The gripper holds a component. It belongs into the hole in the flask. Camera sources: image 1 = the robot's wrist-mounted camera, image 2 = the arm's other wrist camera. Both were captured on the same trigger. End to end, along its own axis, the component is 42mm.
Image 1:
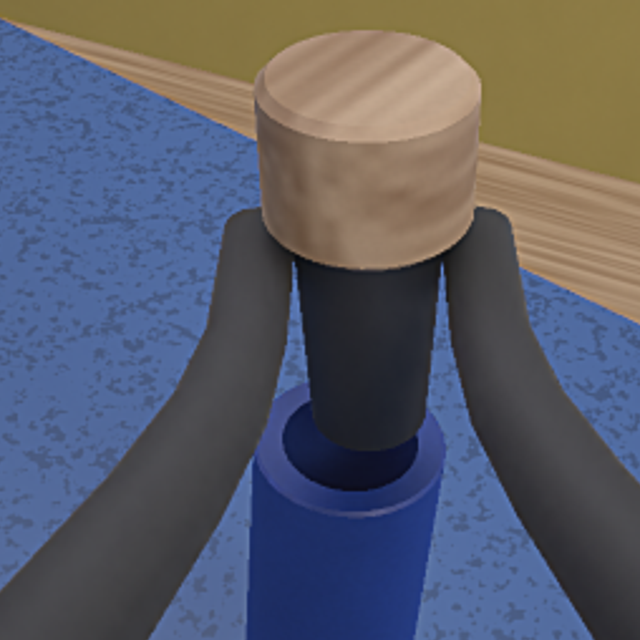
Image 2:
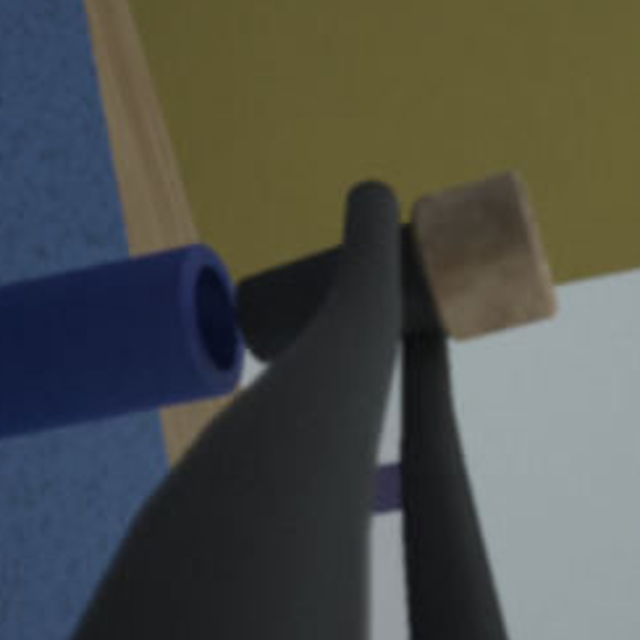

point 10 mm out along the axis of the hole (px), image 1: [357, 374]
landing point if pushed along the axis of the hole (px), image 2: [221, 327]
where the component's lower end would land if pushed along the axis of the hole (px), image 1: [365, 441]
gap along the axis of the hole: 5.0 mm
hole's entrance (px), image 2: [217, 318]
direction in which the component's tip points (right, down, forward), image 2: [-0.95, 0.27, 0.14]
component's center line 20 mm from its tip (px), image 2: [387, 284]
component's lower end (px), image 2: [254, 320]
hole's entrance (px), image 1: [350, 439]
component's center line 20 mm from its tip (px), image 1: [368, 266]
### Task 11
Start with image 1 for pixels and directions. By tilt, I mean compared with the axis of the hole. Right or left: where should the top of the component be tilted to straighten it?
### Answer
right
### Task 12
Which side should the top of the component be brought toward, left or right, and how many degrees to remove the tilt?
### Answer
Right, 5°
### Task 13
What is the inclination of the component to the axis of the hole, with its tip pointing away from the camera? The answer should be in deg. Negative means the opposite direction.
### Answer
1
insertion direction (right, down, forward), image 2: [-0.98, 0.20, 0.09]
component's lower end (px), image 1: [369, 409]
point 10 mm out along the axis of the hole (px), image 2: [284, 304]
